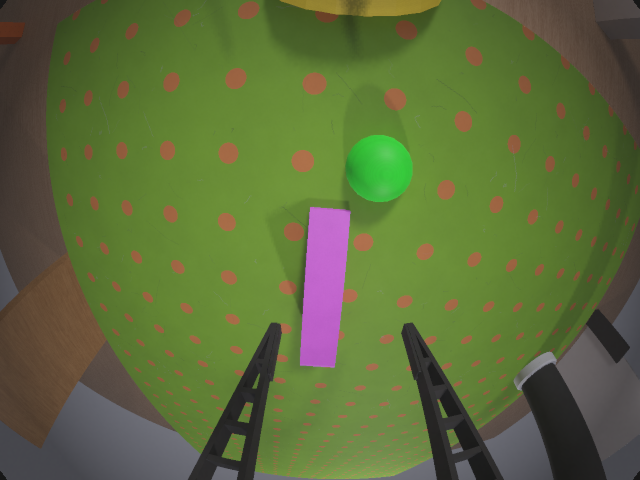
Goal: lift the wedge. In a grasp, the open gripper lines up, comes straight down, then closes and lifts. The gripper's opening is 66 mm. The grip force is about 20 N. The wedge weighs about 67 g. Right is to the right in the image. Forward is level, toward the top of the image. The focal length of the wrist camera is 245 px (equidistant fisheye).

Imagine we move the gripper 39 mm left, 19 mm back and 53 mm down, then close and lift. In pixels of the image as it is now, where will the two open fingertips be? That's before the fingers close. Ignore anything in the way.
(244, 291) and (329, 294)

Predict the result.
A finger hits the wedge on the way in.
